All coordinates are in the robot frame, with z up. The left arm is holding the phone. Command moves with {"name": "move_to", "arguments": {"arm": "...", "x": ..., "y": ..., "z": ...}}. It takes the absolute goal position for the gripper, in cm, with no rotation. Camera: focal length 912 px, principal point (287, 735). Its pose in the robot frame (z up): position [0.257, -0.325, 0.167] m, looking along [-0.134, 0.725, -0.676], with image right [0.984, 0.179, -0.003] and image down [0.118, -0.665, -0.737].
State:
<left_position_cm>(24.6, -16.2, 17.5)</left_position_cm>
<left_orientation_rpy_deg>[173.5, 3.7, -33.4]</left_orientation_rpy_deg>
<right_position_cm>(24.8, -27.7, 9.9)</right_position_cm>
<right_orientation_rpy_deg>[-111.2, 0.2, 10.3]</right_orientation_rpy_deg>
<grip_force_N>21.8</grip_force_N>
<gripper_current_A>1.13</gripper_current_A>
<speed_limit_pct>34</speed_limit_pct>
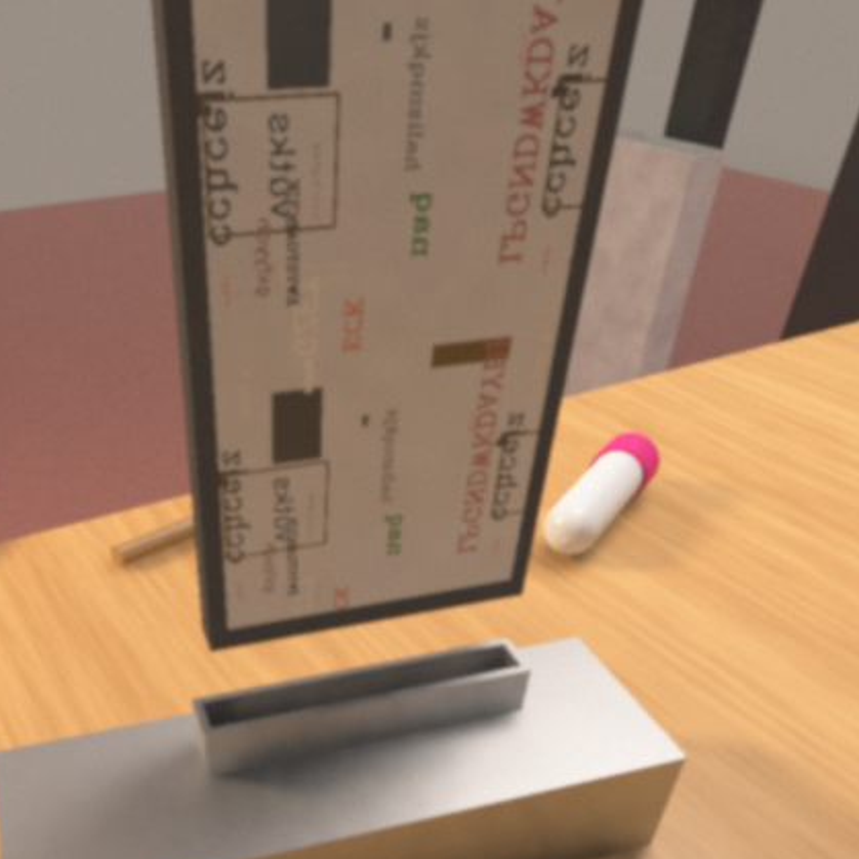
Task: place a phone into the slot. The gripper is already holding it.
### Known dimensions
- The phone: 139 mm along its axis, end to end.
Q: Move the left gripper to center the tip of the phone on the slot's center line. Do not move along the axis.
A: {"name": "move_to", "arguments": {"arm": "left", "x": 24.7, "y": -17.0, "z": 17.5}}

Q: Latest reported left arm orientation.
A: [173.5, 3.7, -33.4]

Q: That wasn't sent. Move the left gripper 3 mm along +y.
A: {"name": "move_to", "arguments": {"arm": "left", "x": 24.6, "y": -15.9, "z": 17.5}}
